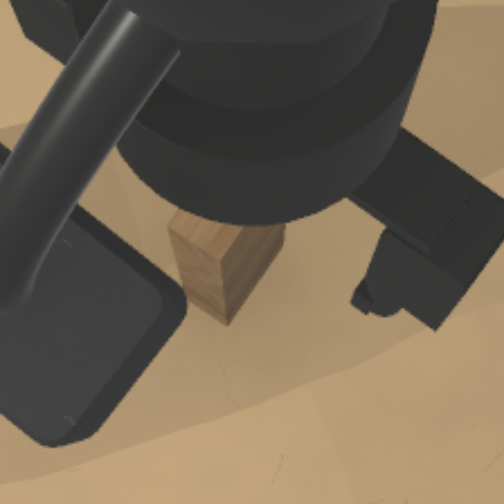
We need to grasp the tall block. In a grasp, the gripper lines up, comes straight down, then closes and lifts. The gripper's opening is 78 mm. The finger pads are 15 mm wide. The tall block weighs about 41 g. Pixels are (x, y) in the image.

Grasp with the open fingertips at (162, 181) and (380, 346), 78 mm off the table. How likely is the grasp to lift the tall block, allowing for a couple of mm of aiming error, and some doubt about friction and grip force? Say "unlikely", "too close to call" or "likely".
likely
